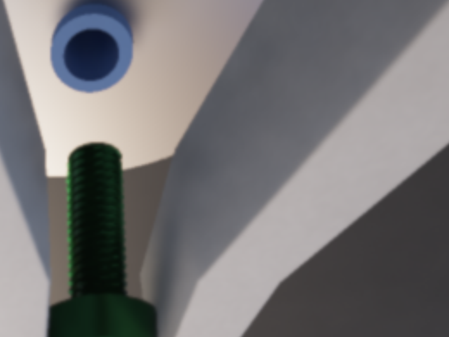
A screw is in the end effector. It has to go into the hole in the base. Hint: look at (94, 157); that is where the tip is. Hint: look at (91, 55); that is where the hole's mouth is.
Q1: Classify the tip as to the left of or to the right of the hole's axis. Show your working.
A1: Tip at (94, 157), hole at (91, 55)
Gap along the axis ≈ 20.8 mm
Pushed straight in, it lands at (96, 65)
Its miss has a component of 5.7 px right
Scale that way ≈ 6.44 px/mm
Offset = 5.7 / 6.44 = 0.9 mm
Answer: right

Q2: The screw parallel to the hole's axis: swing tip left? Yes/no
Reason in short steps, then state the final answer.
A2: Tip at (94, 157)
20 mm back along its center line: (97, 288)
If it were straight, that would be at (91, 266)
The difference has a component of 7.7 px right
At about 7.7 px/mm, that's 7.7 / 7.7 = 1.0 mm
Its tail end leans asin(1.0 / 20) = 3° that way, so its tip points left
Answer: no

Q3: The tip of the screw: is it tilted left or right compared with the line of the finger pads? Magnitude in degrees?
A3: 0 deg

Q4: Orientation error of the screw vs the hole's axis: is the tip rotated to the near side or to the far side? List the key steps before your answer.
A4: If it were straight, the screw would be seen about 41° from end-on
It's seen about 56° from end-on
Its tail end leans 56 - 41 = 15° to the far side, so its tip points to the near side
Answer: near side

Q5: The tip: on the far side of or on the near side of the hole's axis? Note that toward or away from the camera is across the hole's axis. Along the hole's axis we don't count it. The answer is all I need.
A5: far side

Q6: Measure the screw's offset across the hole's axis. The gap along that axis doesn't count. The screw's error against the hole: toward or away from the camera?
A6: Away
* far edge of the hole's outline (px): (90, 81)
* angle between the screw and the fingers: 105 deg
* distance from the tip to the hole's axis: 1.9 mm
